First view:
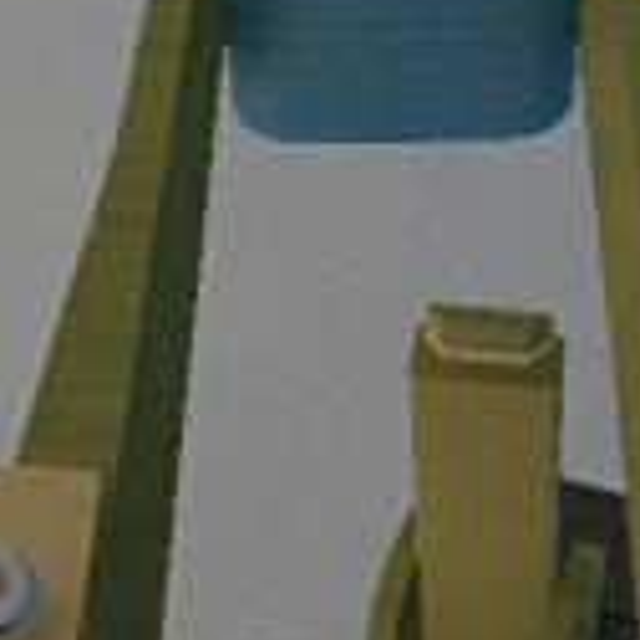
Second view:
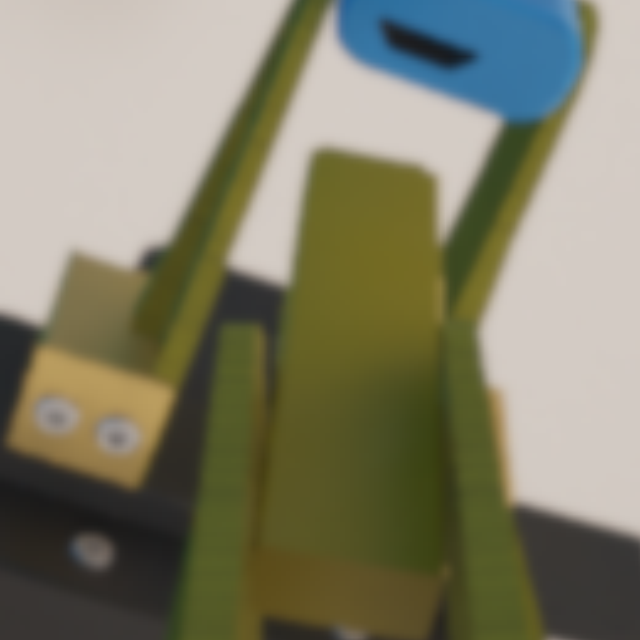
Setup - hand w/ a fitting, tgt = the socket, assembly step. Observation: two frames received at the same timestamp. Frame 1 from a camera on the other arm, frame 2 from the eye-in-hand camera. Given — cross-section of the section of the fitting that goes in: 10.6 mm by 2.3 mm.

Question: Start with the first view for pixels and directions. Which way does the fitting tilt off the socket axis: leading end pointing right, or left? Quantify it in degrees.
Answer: left, 2 degrees

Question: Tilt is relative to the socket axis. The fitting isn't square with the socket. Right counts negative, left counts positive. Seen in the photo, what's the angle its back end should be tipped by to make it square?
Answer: 2°

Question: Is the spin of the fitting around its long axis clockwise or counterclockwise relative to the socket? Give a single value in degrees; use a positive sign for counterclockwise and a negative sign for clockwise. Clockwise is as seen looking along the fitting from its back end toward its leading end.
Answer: 11

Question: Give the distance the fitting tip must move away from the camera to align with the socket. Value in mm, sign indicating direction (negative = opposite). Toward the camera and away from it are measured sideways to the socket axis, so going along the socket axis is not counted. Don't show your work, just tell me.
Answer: 4.5

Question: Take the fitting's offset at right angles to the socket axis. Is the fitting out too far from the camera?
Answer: No

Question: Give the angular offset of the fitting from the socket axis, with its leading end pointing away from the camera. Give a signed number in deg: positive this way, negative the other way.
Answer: -5

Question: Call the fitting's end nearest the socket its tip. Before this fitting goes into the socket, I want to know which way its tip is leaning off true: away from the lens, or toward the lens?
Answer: Toward the lens
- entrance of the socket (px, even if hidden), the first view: (443, 108)
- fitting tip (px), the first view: (487, 318)
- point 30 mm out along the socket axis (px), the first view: (439, 368)
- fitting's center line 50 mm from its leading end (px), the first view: (488, 619)
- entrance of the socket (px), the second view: (424, 47)
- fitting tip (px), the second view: (371, 163)
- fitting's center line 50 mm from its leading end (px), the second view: (350, 467)
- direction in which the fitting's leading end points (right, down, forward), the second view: [0.04, -0.36, 0.93]
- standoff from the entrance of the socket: 18.9 mm
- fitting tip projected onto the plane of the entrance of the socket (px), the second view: (376, 71)
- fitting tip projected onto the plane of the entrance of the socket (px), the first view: (493, 145)
